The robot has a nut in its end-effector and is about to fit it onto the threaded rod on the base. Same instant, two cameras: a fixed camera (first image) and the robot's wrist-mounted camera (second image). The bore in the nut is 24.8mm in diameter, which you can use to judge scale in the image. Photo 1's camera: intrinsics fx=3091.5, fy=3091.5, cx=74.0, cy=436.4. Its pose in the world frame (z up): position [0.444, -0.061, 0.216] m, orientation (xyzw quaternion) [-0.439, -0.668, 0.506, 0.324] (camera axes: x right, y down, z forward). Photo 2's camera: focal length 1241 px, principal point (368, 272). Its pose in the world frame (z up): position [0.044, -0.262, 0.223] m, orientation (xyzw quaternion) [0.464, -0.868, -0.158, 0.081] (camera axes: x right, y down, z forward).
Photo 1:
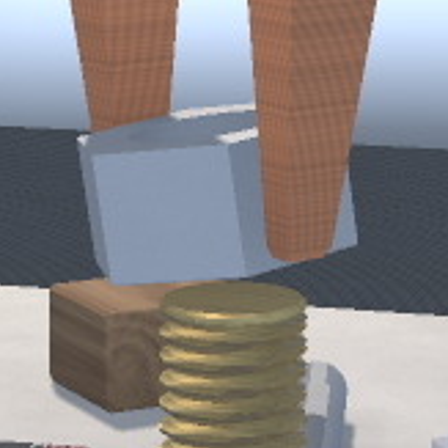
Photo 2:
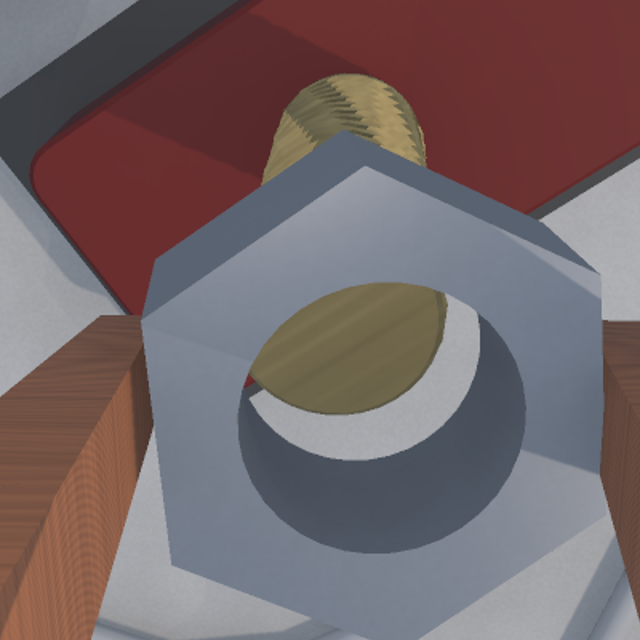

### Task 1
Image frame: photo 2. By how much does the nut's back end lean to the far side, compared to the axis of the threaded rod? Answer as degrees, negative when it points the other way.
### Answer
-6
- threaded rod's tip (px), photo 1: (233, 297)
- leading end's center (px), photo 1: (224, 254)
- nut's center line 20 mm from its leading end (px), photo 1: (206, 128)
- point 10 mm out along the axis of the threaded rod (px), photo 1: (233, 235)
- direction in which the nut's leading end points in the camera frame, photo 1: [0.15, 0.96, 0.23]
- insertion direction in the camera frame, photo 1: [0.01, 0.96, 0.28]
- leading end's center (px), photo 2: (359, 346)
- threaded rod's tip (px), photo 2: (335, 320)
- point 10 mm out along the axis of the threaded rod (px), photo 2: (332, 360)
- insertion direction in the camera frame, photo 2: [0.01, -0.35, 0.94]
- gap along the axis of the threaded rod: 6.5 mm
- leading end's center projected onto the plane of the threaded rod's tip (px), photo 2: (360, 321)
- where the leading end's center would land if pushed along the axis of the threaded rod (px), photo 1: (224, 294)
